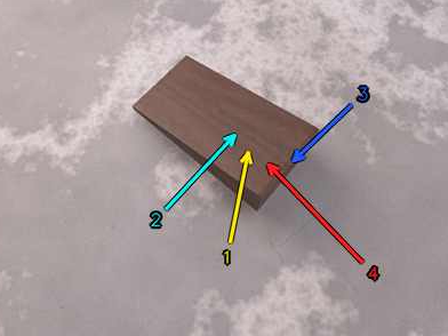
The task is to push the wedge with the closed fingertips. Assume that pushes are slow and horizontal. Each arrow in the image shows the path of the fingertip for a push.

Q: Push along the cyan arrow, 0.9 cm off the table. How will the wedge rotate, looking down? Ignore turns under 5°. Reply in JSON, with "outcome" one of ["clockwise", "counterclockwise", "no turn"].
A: {"outcome": "no turn"}
